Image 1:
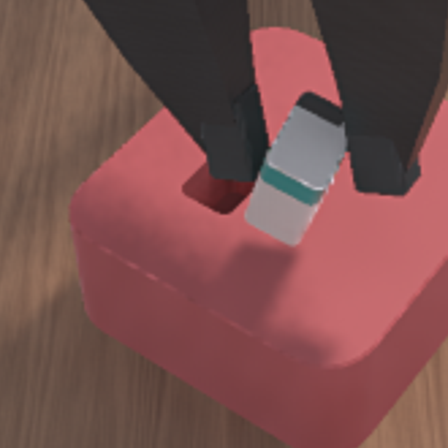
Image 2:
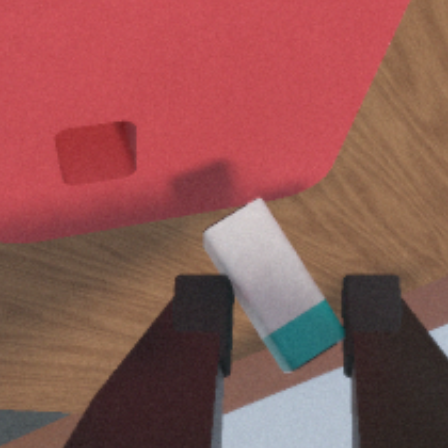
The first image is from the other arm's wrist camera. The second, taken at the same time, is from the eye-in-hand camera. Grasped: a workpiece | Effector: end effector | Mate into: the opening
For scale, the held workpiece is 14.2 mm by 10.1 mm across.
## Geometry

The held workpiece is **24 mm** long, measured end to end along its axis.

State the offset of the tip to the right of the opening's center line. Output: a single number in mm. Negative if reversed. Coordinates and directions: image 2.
16.2

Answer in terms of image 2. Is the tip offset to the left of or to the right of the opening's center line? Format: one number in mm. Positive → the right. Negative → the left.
16.2

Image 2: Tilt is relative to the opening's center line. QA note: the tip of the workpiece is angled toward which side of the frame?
Left

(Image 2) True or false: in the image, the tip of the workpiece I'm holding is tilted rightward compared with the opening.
False

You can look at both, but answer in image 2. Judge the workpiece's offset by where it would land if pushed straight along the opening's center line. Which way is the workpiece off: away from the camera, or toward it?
away

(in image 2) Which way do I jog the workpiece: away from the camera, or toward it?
toward

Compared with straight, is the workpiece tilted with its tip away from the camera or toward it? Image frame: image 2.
It's tilted with its tip toward the camera.

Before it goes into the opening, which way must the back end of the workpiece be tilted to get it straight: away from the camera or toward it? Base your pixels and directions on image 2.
The back end must be tilted 14° toward the camera.

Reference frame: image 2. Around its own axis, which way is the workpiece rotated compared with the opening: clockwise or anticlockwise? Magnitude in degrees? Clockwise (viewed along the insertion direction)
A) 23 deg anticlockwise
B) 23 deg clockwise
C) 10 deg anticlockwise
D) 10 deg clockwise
C
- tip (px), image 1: [287, 199]
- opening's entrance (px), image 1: [227, 177]
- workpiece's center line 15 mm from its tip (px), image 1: [303, 163]
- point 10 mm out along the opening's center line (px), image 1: [225, 138]
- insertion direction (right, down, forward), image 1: [0.03, 0.70, 0.71]
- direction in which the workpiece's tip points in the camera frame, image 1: [-0.13, 0.42, 0.90]
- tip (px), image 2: [230, 221]
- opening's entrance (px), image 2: [98, 154]
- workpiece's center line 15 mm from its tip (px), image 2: [282, 304]
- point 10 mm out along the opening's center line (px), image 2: [113, 216]
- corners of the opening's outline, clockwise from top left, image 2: [52, 130], [136, 118], [136, 175], [63, 187]
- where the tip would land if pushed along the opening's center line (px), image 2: [211, 159]
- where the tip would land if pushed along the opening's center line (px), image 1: [288, 243]
